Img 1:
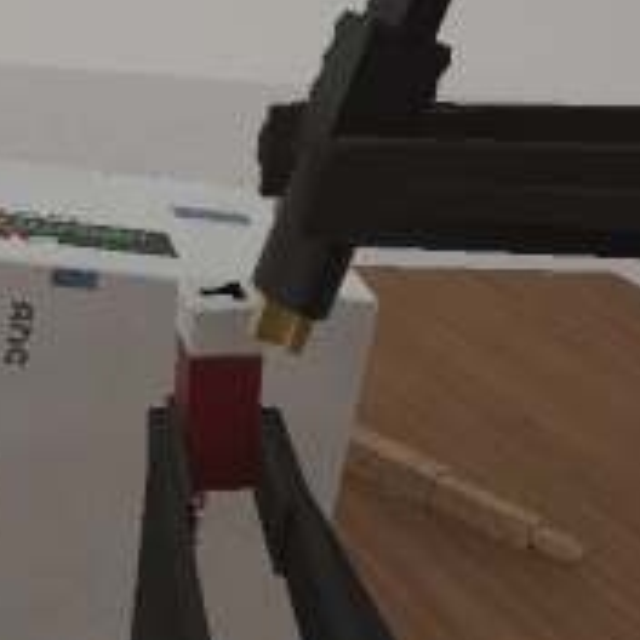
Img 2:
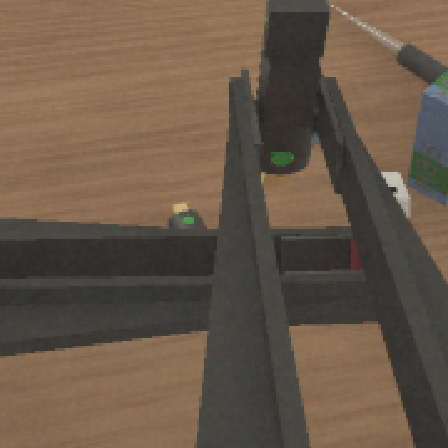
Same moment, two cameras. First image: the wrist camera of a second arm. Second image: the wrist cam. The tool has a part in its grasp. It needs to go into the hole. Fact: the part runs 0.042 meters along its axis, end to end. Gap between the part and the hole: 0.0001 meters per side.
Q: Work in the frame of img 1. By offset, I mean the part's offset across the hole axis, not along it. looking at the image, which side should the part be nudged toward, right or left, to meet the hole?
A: left
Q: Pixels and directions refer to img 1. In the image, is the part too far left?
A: No
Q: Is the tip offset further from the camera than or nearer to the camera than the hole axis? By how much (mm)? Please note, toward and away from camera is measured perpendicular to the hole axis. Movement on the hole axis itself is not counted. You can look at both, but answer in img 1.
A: nearer, 19.0 mm
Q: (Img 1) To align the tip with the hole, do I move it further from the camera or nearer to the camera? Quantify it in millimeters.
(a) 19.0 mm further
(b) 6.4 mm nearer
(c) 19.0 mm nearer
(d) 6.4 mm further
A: a
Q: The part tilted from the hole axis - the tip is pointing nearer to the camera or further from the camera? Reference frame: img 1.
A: nearer
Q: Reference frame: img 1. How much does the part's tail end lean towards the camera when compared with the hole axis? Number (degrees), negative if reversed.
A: -7
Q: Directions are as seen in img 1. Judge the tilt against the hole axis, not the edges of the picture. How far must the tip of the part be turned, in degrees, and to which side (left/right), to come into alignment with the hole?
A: 17 degrees, right
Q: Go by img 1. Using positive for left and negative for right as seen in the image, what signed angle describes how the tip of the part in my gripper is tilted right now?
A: 17°
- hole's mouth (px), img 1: (221, 291)
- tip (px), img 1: (271, 341)
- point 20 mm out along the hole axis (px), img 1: (229, 121)
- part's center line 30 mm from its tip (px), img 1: (387, 52)
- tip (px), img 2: (274, 174)
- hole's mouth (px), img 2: (381, 184)
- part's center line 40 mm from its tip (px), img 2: (296, 15)
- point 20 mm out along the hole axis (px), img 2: (386, 88)
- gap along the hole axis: 3.0 mm
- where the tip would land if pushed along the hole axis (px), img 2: (274, 188)
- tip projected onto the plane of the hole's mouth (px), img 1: (269, 368)
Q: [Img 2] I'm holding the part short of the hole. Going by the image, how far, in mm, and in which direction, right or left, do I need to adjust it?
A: 19.3 mm, right
